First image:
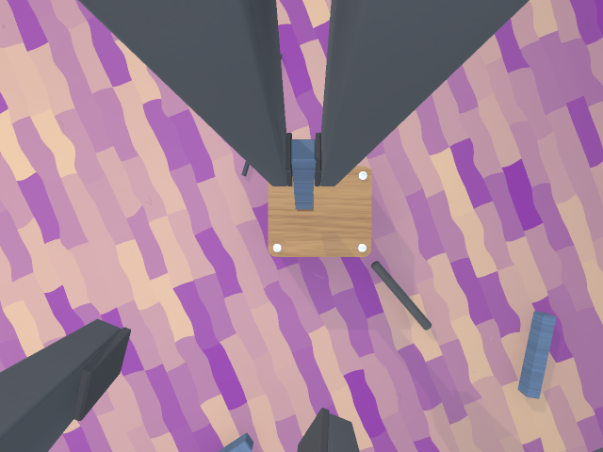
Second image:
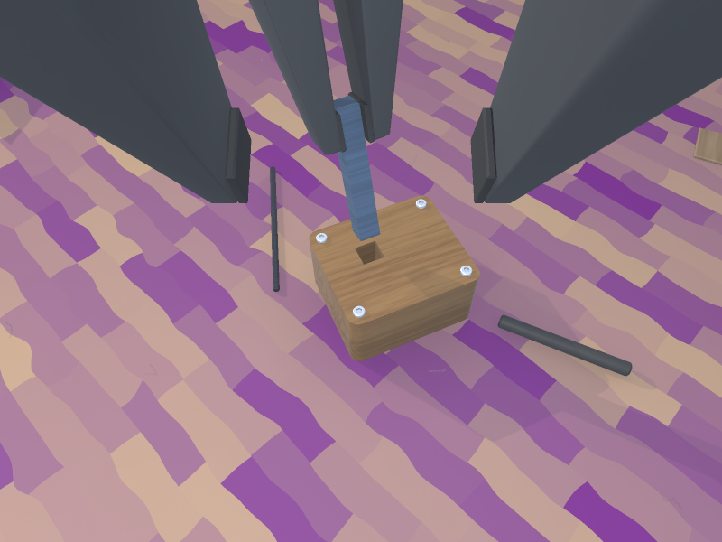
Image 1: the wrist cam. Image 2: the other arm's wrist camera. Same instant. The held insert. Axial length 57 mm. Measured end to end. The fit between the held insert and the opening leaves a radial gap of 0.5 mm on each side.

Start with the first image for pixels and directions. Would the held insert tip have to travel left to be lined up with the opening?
no
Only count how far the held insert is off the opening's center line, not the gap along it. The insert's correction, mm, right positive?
1.2 mm
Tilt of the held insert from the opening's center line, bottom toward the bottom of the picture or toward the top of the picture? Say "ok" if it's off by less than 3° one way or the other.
down
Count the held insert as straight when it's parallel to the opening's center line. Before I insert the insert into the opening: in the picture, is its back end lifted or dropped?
Lifted
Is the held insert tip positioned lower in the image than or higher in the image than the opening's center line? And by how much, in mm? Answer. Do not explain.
0.0 mm
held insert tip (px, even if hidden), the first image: [303, 201]
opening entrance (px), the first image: [305, 202]
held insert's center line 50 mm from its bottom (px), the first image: [303, 159]
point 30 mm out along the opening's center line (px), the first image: [306, 200]
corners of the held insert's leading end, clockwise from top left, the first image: [296, 195], [310, 195], [310, 208], [296, 208]
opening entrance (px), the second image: [369, 252]
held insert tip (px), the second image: [366, 233]
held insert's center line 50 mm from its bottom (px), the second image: [346, 121]
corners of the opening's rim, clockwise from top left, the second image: [354, 248], [375, 240], [384, 257], [363, 264]
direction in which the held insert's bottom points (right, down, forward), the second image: [0.15, 0.77, 0.62]
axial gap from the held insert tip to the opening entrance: 13.6 mm
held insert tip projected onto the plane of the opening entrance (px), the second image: [367, 253]
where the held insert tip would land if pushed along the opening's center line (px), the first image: [303, 202]
